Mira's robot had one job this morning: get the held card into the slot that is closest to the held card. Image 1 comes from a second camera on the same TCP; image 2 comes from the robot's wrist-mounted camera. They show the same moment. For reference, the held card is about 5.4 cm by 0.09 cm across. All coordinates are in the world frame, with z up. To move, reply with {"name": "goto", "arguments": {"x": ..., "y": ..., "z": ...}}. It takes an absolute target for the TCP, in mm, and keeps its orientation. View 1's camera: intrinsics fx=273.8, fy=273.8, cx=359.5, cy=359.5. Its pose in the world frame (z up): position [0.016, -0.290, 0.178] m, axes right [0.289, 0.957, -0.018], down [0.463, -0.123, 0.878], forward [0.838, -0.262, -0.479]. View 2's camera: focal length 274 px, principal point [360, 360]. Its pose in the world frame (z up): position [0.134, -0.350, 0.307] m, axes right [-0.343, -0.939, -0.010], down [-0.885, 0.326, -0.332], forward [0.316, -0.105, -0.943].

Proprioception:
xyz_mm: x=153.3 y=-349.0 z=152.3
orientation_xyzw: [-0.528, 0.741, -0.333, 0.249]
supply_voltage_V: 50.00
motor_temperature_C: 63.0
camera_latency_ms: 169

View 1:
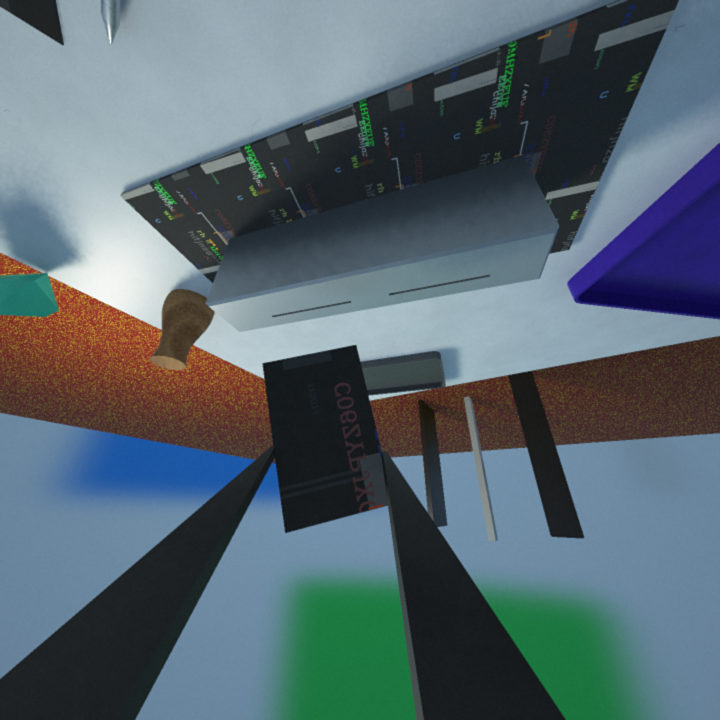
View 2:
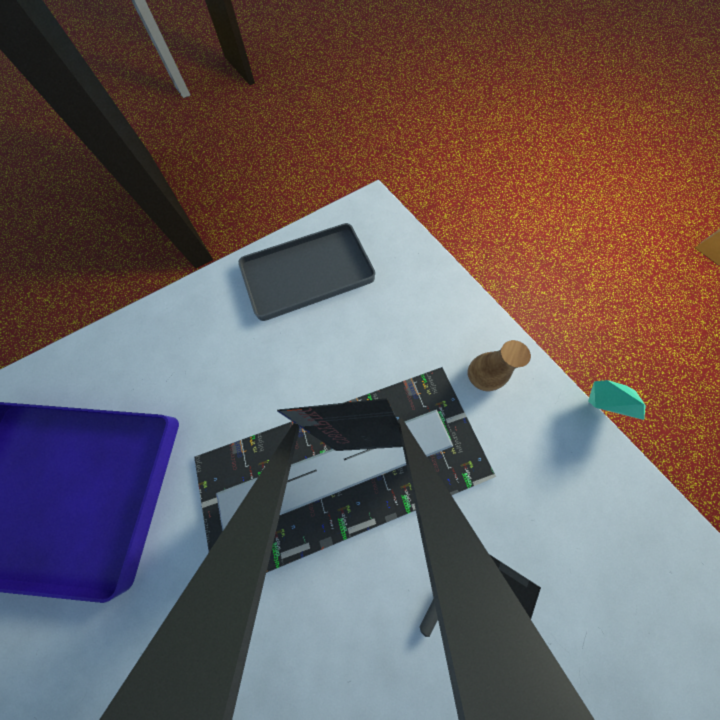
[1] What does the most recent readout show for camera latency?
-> 169 ms
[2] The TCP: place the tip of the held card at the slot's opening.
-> {"name": "goto", "arguments": {"x": 153.4, "y": -352.9, "z": 119.3}}
